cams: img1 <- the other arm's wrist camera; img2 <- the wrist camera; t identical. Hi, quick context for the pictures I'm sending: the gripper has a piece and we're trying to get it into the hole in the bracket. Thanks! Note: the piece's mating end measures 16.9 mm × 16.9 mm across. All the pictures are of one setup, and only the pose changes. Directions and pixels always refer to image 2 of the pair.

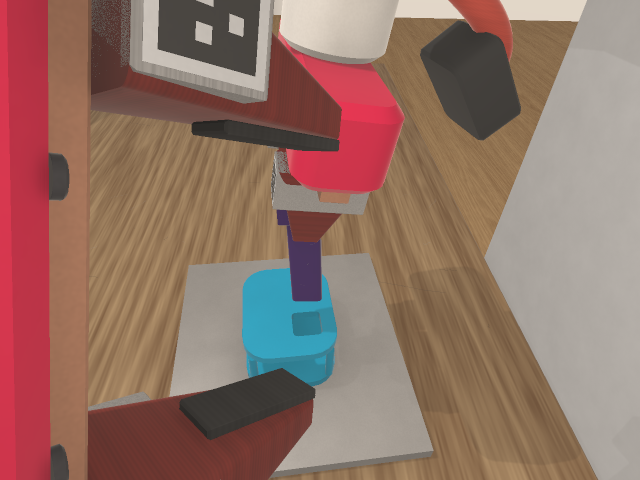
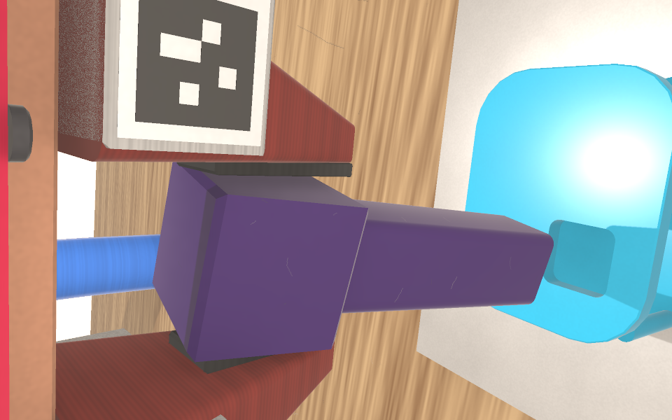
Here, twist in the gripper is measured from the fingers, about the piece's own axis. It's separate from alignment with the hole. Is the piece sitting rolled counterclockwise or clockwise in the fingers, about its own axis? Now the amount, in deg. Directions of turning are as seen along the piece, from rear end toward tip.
clockwise, 8°
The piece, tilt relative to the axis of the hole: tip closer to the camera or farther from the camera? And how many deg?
0°
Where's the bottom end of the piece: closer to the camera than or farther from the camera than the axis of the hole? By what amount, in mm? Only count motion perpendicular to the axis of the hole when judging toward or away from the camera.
closer, 1 mm
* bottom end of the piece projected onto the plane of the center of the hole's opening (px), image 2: x=578, y=251
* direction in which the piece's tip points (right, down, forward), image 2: [0.83, 0.07, 0.55]
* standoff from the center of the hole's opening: 28 mm

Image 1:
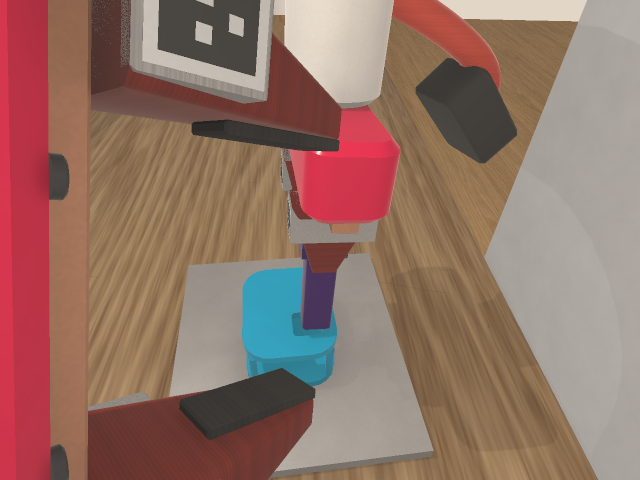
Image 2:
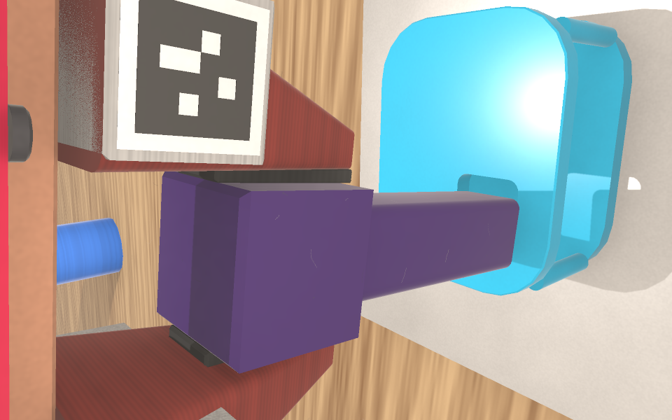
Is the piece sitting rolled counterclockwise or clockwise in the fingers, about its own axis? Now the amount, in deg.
0°
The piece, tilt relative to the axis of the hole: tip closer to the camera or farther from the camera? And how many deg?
farther, 5°
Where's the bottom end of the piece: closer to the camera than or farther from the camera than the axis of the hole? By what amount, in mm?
closer, 3 mm
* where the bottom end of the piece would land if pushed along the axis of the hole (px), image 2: x=499, y=224
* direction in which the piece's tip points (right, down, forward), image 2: [0.73, -0.04, 0.69]
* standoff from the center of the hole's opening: 7 mm

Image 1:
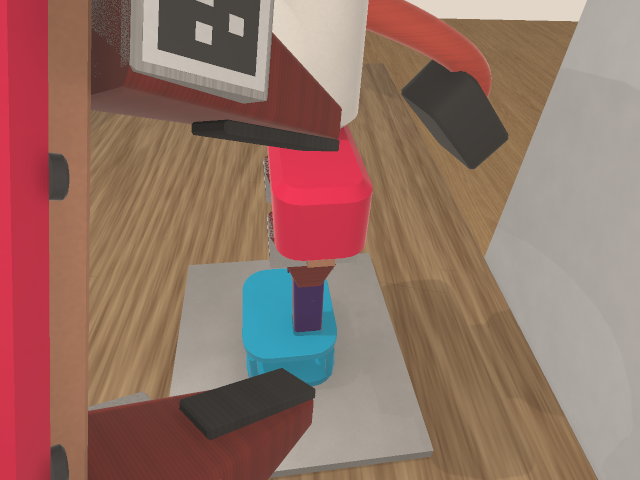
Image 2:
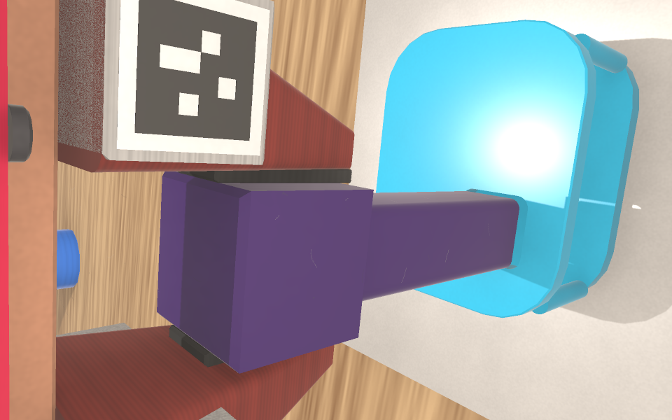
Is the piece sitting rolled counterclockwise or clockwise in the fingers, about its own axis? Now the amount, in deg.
0°
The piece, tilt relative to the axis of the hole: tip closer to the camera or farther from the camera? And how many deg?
0°
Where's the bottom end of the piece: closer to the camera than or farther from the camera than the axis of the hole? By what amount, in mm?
0 mm
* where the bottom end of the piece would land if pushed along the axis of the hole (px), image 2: x=489, y=227
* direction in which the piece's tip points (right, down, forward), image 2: [0.73, -0.04, 0.69]
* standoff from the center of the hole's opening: 3 mm
